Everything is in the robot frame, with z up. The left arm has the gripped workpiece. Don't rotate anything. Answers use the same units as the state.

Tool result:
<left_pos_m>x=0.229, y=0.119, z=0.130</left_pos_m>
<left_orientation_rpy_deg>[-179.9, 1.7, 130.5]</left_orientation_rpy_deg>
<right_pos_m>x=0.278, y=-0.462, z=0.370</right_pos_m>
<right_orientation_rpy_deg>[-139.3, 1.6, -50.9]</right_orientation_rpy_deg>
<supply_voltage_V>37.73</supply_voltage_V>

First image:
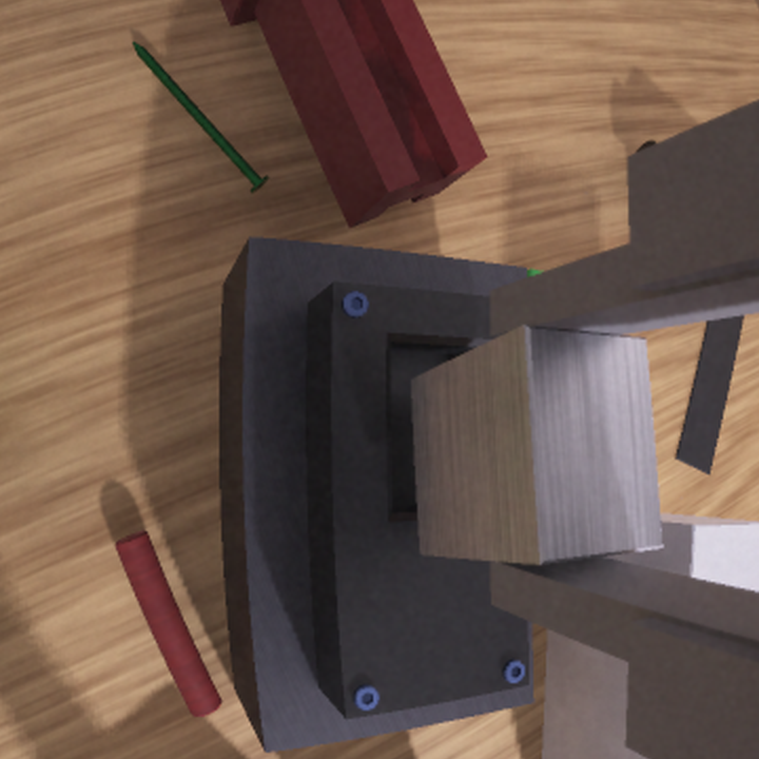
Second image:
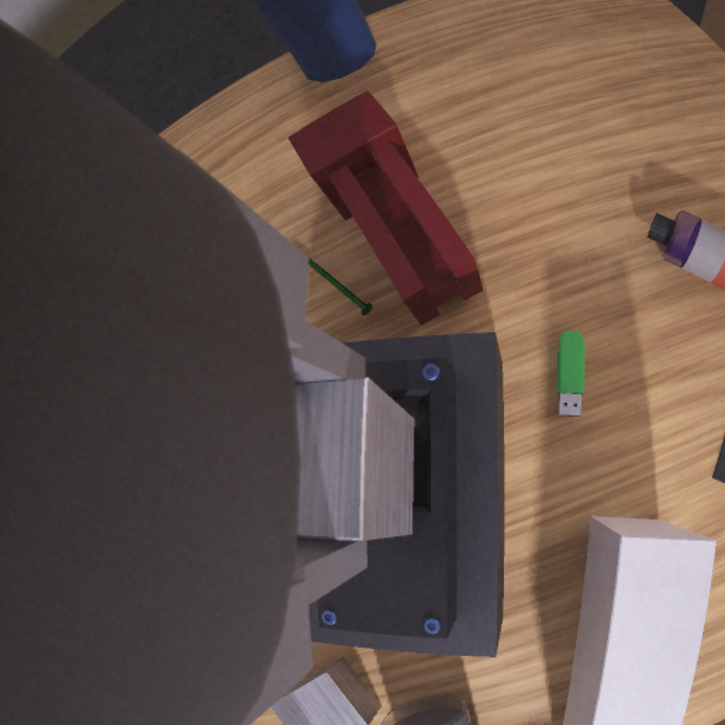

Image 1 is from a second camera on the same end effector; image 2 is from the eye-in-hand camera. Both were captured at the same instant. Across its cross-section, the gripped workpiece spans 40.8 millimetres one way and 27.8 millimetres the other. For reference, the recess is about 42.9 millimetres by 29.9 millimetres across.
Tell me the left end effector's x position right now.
0.229
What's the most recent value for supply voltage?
37.73 V
